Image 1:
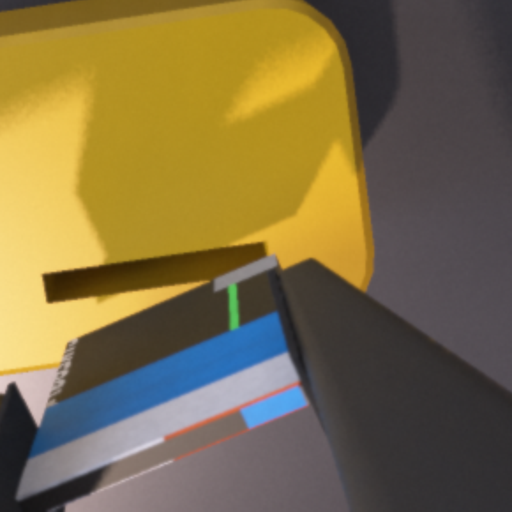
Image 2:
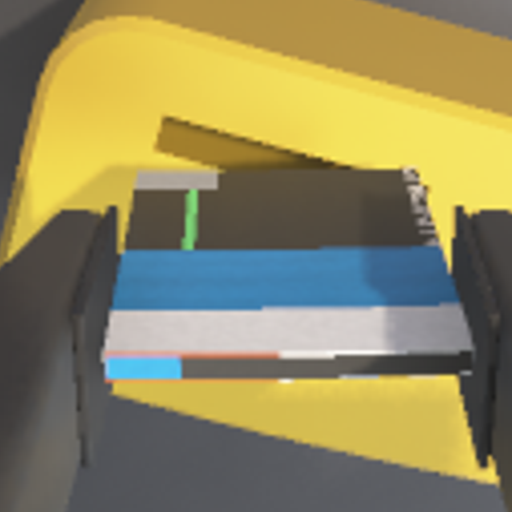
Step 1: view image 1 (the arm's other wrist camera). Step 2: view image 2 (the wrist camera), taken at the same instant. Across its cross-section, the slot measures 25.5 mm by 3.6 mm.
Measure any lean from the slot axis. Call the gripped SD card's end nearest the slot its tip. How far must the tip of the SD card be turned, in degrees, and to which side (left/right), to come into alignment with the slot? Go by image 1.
2 degrees, left
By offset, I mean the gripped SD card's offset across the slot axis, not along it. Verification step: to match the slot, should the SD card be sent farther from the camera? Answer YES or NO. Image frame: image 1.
NO
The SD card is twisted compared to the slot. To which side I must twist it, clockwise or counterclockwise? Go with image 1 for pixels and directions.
Clockwise
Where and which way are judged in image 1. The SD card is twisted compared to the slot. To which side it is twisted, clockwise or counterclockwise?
Counterclockwise
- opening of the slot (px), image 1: (156, 272)
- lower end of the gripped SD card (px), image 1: (174, 305)
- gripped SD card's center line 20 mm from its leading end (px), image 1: (166, 386)
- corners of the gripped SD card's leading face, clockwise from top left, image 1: (67, 340), (274, 252), (283, 270), (76, 357)
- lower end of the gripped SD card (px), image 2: (277, 180)
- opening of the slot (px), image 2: (292, 169)
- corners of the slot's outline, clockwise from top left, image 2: (163, 114), (430, 186), (418, 221), (153, 150)
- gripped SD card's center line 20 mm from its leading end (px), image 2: (284, 285)
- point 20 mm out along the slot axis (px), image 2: (293, 257)
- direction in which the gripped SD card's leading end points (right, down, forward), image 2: [-0.03, -0.20, 0.98]
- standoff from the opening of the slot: 7.5 mm
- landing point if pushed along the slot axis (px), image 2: (277, 151)
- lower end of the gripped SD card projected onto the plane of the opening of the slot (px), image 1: (173, 281)
